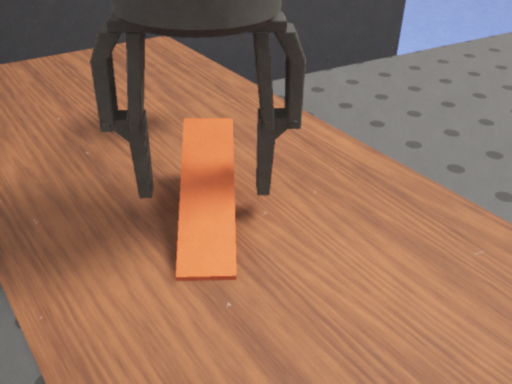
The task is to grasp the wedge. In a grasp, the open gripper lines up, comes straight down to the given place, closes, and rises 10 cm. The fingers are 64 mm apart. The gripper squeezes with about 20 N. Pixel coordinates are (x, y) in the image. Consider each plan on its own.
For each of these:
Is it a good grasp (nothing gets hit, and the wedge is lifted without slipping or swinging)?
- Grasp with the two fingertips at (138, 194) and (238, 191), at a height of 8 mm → Yes
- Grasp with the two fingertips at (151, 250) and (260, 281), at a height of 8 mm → No
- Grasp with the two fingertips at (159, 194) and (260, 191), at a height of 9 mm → Yes
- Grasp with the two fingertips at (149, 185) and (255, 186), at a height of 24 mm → Yes
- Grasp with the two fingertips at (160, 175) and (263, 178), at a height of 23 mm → Yes
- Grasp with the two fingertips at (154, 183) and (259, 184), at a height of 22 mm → Yes
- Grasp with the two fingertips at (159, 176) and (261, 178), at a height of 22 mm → Yes
